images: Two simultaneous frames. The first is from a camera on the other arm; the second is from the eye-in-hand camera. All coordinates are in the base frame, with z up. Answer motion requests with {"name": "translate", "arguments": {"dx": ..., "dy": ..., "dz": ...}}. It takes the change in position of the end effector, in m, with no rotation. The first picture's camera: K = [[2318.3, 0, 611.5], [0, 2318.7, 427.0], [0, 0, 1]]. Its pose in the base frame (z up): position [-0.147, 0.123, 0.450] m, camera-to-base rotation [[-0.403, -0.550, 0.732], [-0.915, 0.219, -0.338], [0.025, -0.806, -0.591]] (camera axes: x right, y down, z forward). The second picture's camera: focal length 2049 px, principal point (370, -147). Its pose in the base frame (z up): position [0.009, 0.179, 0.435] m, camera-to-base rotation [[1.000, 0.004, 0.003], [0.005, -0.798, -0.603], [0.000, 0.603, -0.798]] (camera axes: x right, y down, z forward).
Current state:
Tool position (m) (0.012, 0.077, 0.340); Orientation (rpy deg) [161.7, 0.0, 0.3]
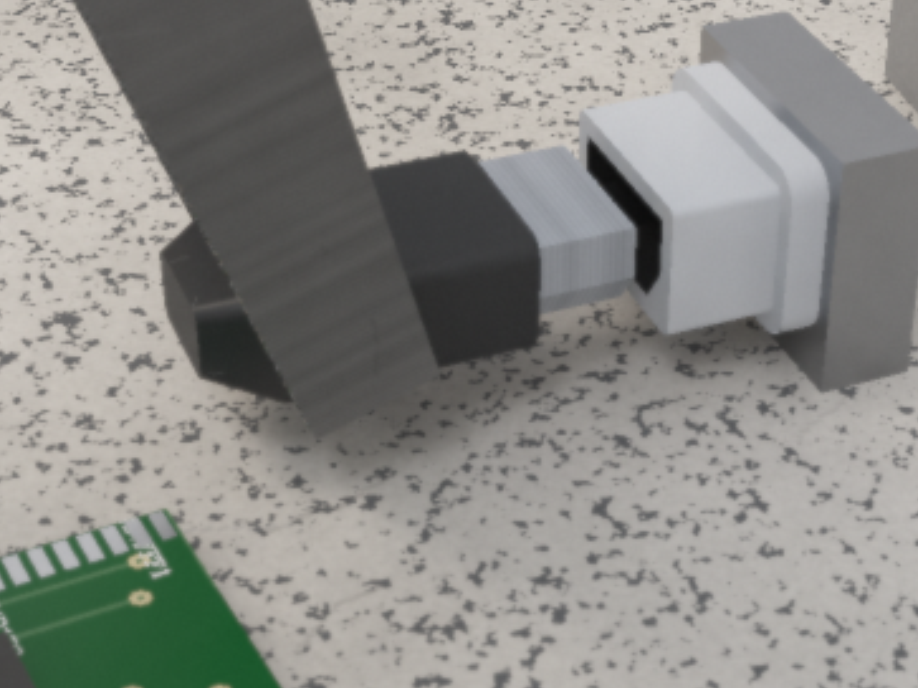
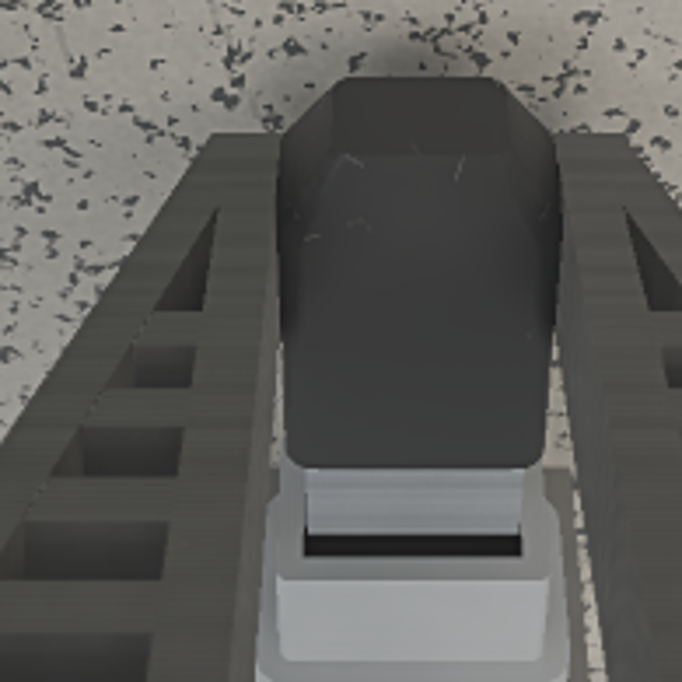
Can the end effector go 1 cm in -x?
{"name": "translate", "arguments": {"dx": -0.010, "dy": 0.000, "dz": 0.000}}
